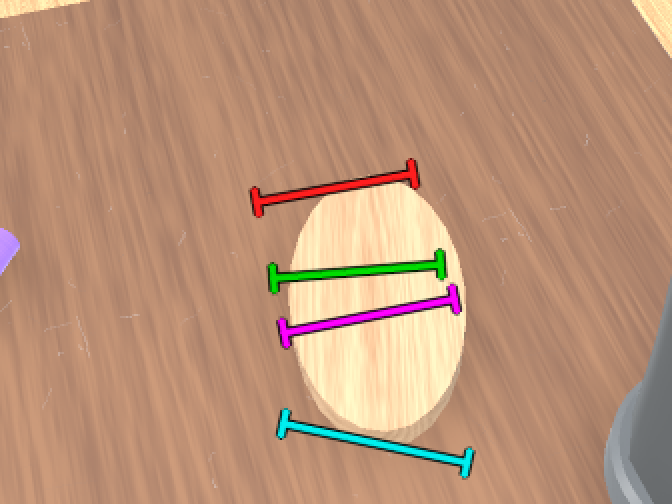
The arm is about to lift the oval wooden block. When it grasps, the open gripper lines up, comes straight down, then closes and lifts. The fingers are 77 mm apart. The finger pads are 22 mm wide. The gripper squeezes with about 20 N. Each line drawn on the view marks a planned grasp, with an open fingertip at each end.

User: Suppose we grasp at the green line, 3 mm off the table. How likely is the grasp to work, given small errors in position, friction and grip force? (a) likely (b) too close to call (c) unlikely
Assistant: c
